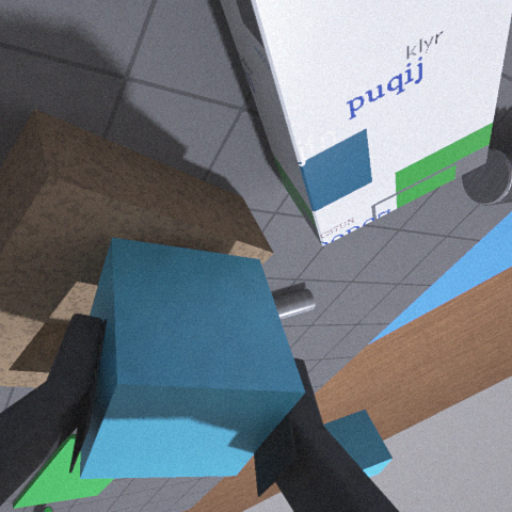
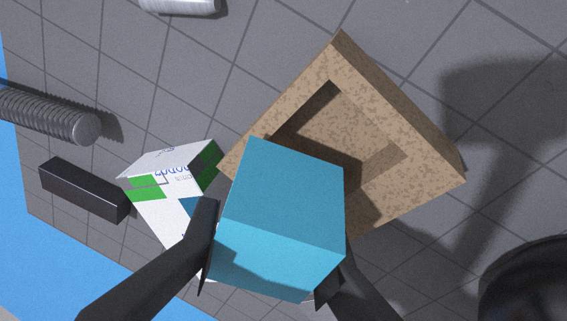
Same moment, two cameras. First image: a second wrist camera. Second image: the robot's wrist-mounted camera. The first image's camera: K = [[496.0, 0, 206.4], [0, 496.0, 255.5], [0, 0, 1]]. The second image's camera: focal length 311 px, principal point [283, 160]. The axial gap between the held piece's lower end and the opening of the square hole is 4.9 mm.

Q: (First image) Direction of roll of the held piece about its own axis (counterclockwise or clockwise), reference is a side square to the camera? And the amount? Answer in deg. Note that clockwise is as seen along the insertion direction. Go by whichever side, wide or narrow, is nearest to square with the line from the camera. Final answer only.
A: 22° clockwise
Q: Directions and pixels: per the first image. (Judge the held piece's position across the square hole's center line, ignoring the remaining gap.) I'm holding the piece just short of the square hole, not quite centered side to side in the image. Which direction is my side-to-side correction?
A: Leftward.
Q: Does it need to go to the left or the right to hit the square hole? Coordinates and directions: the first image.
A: left
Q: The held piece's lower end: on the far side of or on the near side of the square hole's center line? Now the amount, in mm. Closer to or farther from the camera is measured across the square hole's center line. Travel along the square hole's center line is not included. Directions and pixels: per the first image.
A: 16.3 mm to the near side
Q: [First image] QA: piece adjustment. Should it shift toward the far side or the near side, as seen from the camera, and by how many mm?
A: Far side, 16.3 mm
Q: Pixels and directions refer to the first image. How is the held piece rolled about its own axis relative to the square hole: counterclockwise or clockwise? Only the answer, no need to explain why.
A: Counterclockwise
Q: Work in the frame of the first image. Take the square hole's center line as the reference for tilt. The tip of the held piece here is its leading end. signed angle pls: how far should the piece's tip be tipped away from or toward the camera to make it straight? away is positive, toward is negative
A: -7°
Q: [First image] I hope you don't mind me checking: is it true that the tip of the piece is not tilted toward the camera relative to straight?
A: Yes
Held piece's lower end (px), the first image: [167, 300]
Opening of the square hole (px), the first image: [105, 337]
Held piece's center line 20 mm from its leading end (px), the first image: [176, 361]
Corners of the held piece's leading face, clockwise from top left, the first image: [111, 237], [259, 259], [210, 348], [82, 338]
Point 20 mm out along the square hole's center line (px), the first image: [120, 397]
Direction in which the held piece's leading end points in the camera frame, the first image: [-0.16, -0.69, 0.71]
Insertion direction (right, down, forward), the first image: [-0.33, -0.73, 0.60]
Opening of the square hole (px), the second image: [329, 150]
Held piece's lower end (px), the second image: [281, 183]
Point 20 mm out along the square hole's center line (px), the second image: [320, 180]
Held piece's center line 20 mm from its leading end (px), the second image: [274, 220]
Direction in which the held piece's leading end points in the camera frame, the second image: [0.12, -0.65, 0.75]
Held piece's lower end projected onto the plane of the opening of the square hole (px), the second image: [284, 176]
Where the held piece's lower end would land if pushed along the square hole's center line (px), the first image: [162, 286]
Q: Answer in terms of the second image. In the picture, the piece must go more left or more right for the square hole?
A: More right
